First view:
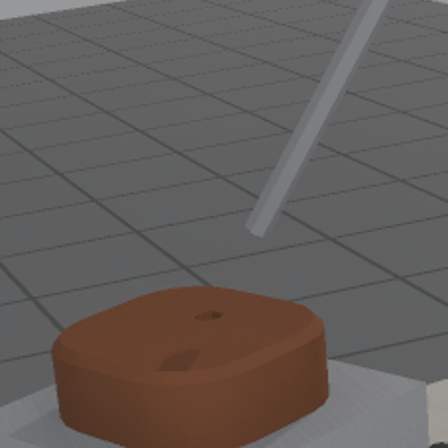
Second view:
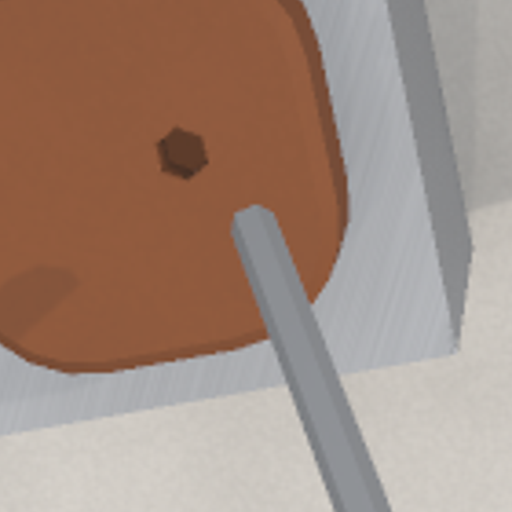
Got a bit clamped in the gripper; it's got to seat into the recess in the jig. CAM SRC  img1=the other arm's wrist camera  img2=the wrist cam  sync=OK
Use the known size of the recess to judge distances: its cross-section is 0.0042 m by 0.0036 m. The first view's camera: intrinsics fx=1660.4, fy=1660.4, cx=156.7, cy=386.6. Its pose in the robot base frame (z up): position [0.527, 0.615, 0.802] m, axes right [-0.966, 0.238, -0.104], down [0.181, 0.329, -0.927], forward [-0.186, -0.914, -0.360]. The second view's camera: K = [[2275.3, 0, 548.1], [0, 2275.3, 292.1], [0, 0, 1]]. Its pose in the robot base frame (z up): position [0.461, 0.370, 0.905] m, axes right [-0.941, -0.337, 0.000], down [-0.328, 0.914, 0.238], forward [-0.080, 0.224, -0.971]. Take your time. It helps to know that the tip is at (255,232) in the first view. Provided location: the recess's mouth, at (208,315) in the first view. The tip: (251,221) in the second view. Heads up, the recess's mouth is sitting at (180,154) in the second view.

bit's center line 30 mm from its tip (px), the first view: (361,32)
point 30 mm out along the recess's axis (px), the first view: (186,93)
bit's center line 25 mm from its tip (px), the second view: (336,443)
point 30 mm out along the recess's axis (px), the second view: (108,236)
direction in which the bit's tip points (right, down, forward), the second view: [-0.32, -0.61, 0.73]
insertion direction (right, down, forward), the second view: [0.00, -0.24, 0.97]
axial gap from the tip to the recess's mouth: 0.0105 m
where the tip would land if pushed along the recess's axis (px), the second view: (268,193)
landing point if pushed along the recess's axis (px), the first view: (262,307)
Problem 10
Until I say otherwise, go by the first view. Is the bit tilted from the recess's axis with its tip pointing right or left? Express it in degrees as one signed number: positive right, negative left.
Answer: -30
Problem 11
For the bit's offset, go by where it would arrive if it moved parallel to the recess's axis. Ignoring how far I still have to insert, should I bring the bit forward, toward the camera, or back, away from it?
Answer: I should bring it forward.
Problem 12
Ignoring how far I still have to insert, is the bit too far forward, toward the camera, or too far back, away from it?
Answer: It's too far back.
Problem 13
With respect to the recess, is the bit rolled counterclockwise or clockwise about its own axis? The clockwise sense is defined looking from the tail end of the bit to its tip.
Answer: clockwise
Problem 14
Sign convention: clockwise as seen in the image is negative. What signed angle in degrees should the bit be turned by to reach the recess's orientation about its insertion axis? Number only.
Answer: 19
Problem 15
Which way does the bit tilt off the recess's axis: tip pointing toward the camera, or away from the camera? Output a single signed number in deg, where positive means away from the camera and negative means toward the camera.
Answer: 11
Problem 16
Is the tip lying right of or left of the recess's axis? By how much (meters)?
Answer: right, 0.0074 m
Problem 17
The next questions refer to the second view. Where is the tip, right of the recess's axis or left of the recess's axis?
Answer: right
